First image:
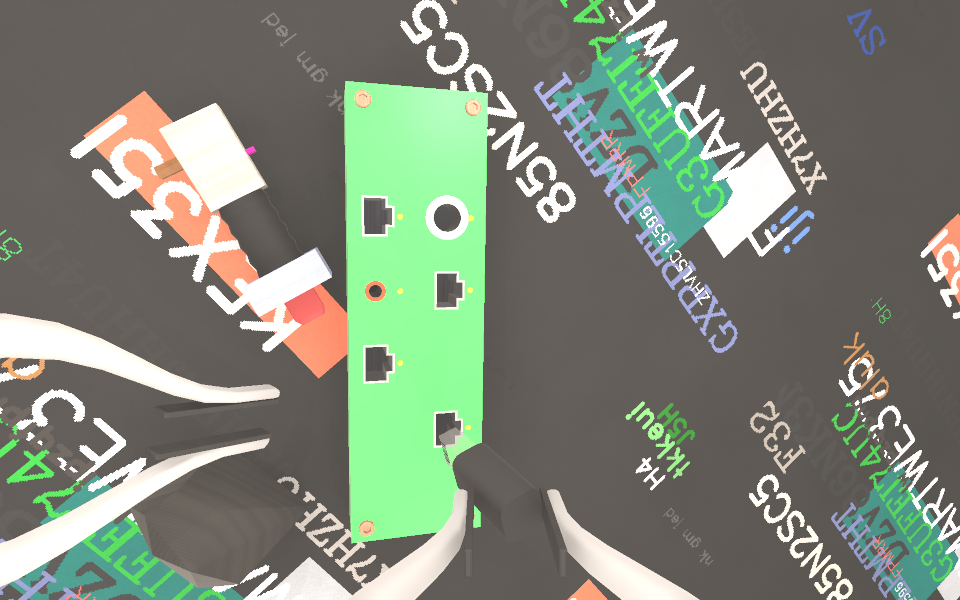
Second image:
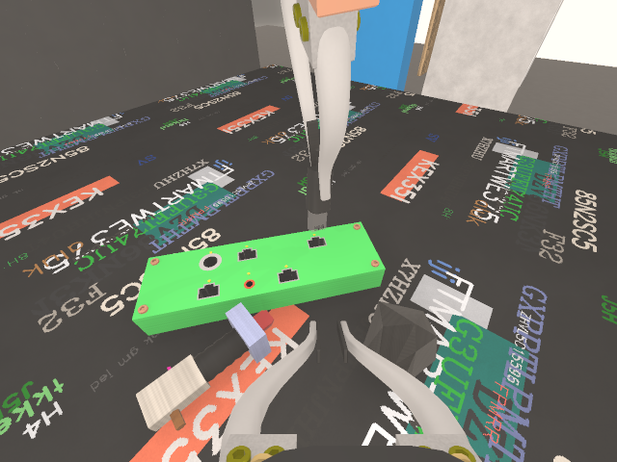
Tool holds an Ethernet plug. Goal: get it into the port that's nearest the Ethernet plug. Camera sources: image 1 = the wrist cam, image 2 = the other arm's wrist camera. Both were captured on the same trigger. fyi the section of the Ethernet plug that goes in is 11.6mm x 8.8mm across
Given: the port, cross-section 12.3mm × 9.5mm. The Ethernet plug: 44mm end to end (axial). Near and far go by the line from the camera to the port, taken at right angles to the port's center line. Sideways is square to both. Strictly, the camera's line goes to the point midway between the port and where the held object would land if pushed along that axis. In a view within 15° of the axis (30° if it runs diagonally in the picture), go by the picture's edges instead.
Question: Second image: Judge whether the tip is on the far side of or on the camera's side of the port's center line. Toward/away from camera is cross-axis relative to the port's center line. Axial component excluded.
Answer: Camera's side
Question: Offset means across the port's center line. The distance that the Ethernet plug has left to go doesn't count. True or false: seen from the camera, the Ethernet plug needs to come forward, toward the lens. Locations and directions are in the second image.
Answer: False
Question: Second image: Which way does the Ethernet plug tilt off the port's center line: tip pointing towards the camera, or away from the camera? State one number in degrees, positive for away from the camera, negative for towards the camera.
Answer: -17
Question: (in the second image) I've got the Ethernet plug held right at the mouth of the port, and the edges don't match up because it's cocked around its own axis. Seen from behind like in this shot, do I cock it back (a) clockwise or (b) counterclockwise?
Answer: a
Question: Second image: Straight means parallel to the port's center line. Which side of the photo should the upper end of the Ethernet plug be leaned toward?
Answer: The left.
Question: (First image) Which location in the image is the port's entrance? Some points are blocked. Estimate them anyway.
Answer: (445, 429)
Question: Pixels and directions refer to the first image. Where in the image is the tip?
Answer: (450, 444)
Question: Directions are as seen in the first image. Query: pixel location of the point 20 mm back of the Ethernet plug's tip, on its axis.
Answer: (480, 473)
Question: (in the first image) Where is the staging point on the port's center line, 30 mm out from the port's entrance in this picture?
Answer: (464, 461)
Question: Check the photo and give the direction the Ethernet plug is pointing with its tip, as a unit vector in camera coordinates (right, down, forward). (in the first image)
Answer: [-0.51, -0.23, 0.83]
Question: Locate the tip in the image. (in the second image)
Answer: (316, 228)
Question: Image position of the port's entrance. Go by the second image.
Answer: (316, 242)
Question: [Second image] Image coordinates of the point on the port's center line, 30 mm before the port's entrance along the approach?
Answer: (316, 213)
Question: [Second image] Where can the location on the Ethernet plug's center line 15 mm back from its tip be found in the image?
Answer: (317, 209)
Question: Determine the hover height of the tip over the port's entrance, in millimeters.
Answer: 16.9
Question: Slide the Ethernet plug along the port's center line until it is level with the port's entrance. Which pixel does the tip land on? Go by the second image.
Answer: (316, 244)
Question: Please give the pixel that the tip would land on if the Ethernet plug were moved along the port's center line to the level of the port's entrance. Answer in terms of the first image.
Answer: (441, 428)
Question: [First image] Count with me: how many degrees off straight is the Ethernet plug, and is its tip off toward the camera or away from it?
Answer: 14 degrees, toward the camera.
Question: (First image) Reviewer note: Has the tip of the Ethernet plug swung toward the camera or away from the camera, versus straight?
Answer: The tip has swung 14° toward the camera.
